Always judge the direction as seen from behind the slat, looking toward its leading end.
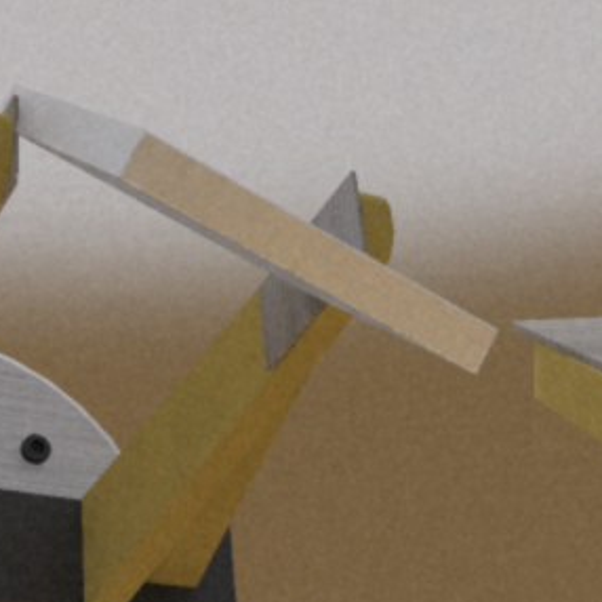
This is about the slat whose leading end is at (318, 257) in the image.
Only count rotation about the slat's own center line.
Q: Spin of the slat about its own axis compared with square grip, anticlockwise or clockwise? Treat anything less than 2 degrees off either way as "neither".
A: anticlockwise
